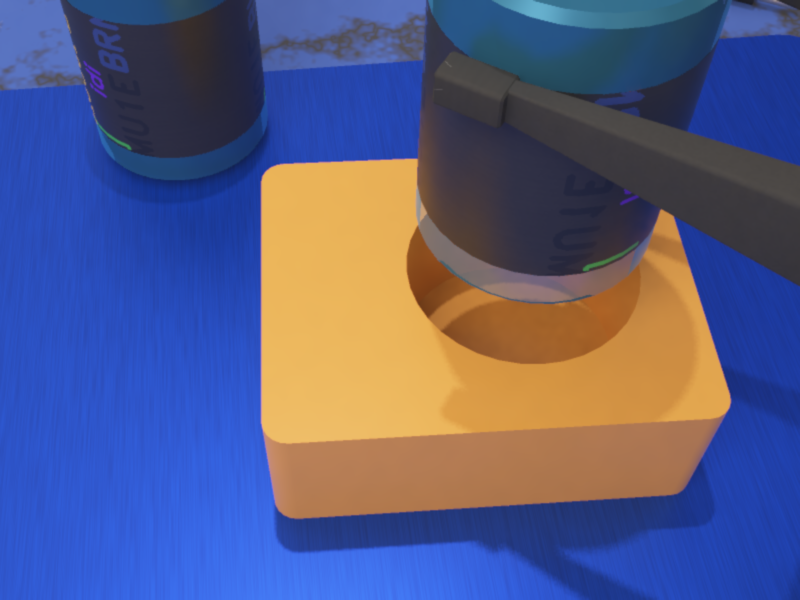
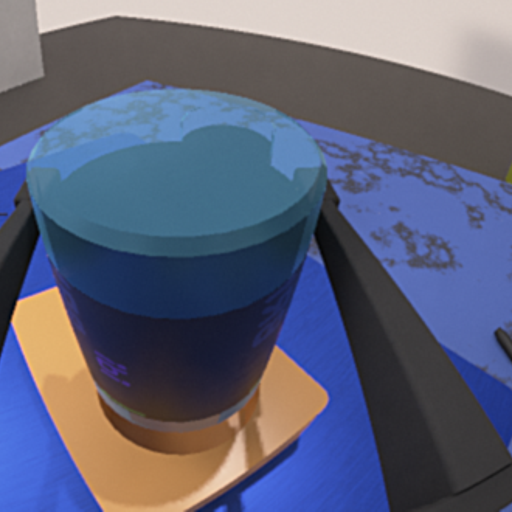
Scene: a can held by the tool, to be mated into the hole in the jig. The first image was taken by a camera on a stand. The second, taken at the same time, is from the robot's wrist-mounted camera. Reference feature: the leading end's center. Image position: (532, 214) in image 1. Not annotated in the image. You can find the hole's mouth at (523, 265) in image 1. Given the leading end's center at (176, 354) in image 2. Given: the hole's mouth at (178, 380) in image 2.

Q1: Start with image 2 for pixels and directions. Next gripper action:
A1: It's lined up and straight, so push it straight in.
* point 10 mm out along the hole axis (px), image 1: (527, 243)
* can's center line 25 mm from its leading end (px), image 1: (545, 146)
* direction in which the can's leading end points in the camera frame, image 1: [-0.02, 0.60, 0.80]
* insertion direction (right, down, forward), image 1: [-0.02, 0.60, 0.80]
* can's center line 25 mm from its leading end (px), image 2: (176, 317)
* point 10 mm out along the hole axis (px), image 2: (178, 369)
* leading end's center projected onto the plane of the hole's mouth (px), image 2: (176, 379)
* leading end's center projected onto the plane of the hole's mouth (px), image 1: (522, 267)
